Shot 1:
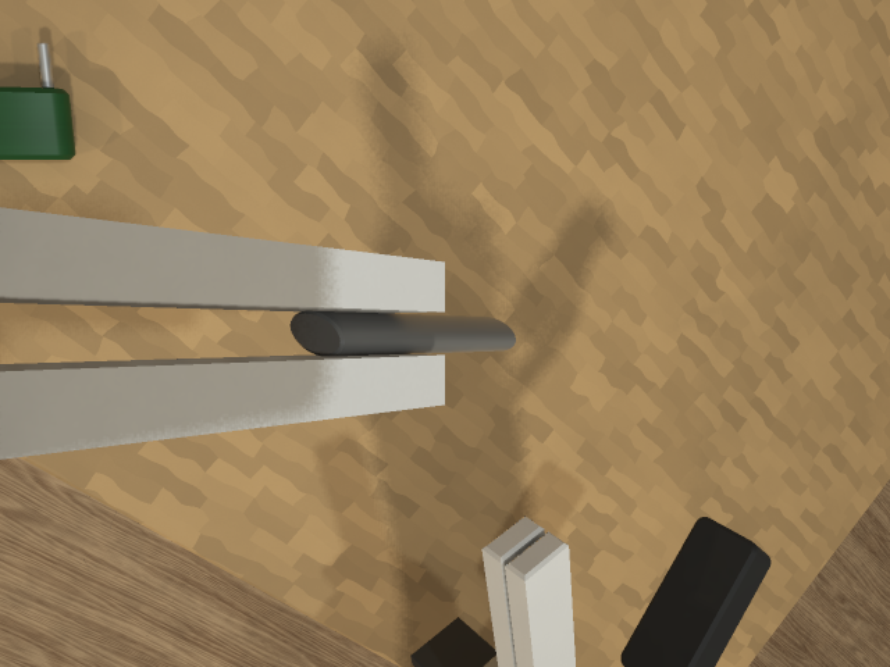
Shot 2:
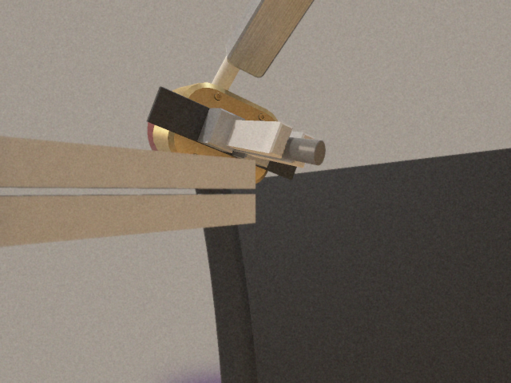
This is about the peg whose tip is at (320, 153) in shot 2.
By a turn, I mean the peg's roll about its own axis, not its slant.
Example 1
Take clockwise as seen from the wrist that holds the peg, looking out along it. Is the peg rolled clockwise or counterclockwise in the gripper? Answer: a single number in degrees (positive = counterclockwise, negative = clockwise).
-16
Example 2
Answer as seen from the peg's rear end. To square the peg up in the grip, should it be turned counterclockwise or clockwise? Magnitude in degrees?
Counterclockwise, 16°
